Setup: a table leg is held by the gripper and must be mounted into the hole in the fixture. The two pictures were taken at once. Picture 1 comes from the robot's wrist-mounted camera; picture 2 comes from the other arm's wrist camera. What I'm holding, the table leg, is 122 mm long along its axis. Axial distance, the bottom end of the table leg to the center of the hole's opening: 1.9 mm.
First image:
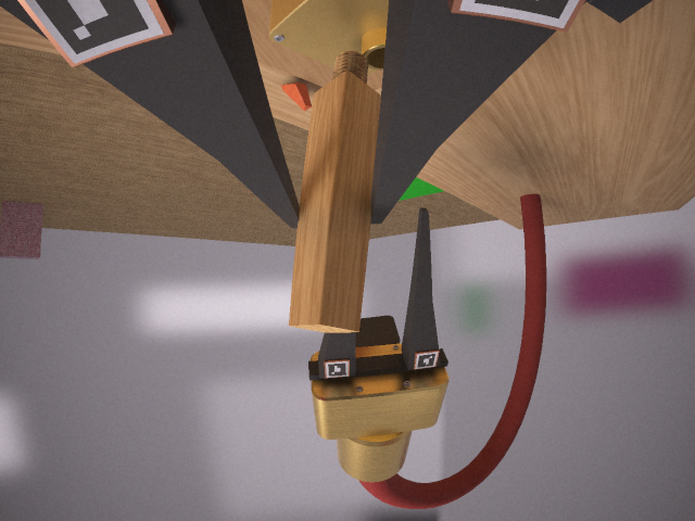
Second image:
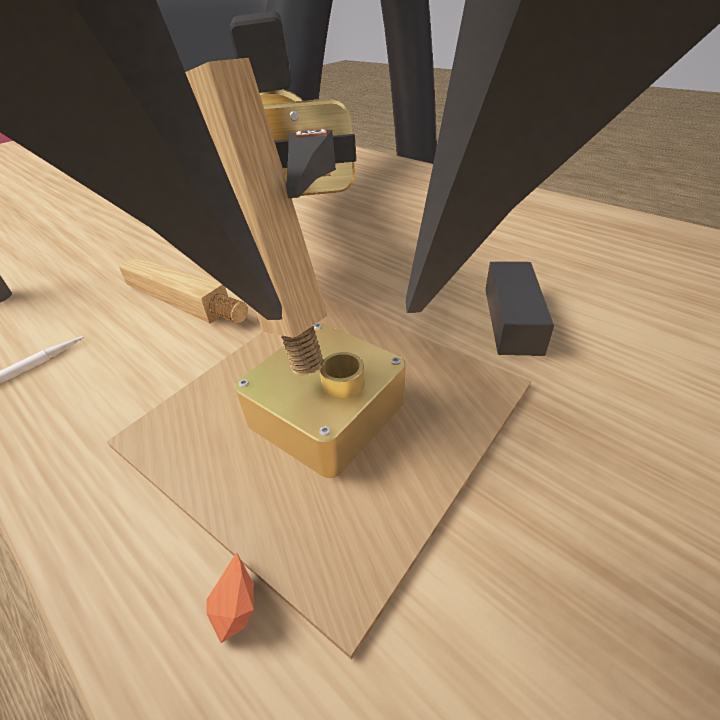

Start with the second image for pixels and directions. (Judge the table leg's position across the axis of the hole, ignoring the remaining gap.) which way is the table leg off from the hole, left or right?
left
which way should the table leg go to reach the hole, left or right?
right
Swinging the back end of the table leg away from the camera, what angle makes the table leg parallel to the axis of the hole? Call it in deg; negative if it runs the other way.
-13.0
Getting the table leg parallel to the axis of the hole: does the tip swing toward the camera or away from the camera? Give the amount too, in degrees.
Away, 13.0°
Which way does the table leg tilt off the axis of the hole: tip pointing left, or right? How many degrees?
Right, 7.1°
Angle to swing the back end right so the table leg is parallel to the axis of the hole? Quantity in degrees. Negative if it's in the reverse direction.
7.1
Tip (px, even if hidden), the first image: (352, 62)
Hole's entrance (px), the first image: (384, 58)
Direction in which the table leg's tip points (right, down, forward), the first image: [0.08, -0.95, 0.30]
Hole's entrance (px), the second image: (341, 365)
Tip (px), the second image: (308, 367)
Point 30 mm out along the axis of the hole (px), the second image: (336, 315)
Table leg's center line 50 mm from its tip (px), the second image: (277, 266)
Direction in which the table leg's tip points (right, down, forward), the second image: [0.20, 0.85, 0.48]
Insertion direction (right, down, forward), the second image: [0.05, 0.75, 0.66]
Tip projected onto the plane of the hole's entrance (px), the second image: (308, 370)
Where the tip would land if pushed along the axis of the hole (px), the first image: (351, 59)
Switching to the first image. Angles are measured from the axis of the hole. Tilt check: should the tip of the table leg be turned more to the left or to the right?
left
